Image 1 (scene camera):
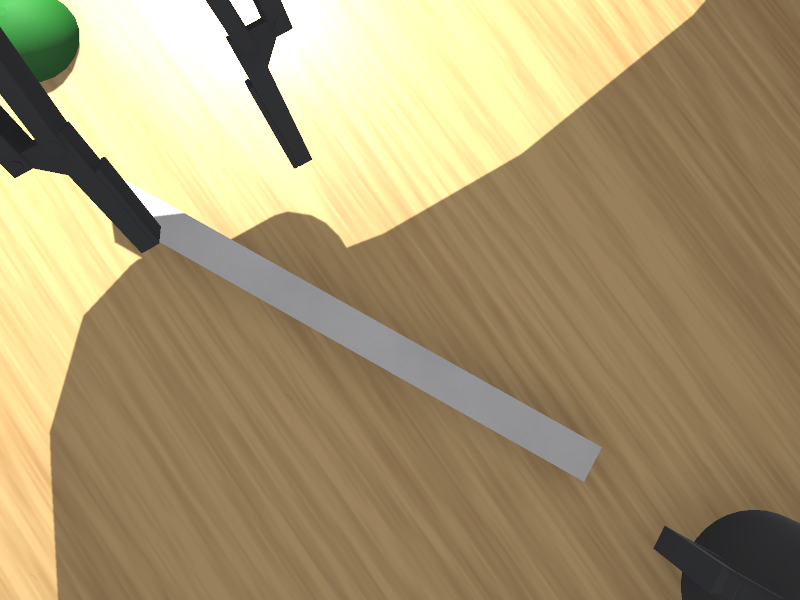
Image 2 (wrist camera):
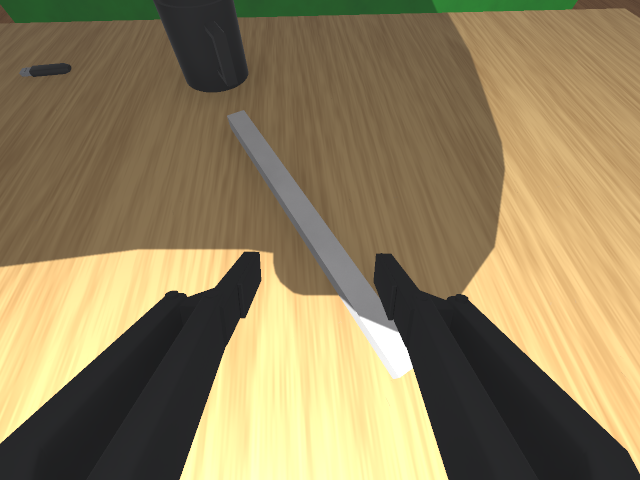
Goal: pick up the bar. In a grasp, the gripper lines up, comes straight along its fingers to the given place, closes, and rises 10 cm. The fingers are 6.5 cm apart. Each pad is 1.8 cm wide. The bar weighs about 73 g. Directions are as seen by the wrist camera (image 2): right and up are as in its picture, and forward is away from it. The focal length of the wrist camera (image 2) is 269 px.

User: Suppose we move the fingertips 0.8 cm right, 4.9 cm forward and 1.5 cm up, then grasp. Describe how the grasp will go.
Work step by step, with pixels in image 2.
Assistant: Open fingertips: [285, 239] and [371, 240]
Their height above the table: 1.6 cm
Way in: clear.
The fingers overlap it by 1.0 cm from their tips.
They meet a corner or a slope.
That's too steep for friction to hold.
Answer: It slips out of the fingers as they lift.

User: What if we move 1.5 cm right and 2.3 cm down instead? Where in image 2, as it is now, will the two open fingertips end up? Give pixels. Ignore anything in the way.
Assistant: [287, 306] and [401, 307]

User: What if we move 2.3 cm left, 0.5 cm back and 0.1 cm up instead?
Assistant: [217, 265] and [335, 266]

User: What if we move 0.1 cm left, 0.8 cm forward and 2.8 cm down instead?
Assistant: [262, 311] and [370, 312]
